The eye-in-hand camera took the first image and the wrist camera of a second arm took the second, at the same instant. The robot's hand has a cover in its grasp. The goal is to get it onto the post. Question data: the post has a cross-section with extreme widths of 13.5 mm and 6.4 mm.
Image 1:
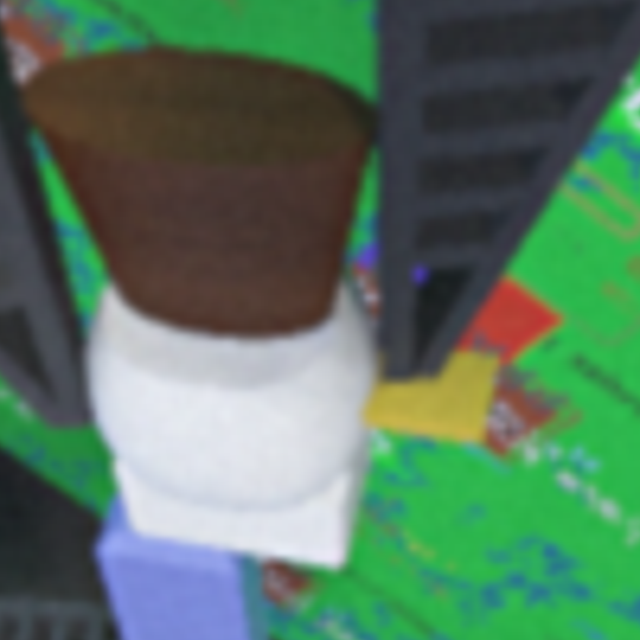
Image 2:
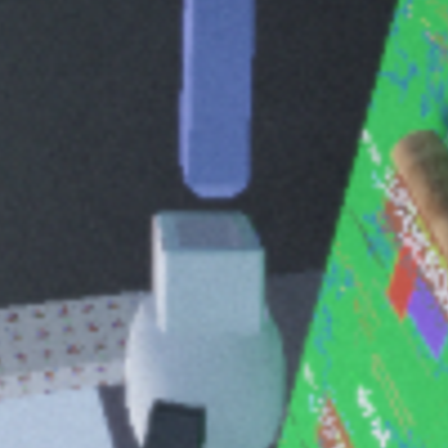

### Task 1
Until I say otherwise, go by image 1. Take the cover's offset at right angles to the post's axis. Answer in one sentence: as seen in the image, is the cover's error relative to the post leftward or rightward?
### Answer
Its error is rightward.
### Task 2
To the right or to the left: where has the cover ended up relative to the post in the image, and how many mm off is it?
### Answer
To the right, 7 mm
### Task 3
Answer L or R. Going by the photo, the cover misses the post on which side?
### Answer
R
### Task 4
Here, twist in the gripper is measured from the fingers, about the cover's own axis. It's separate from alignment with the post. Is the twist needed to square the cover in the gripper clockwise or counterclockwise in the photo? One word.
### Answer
counterclockwise
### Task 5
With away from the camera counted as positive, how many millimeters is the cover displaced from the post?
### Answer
-3 mm
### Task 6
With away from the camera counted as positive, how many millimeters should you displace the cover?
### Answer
3 mm
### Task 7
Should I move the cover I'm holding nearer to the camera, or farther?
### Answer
I should move it farther.
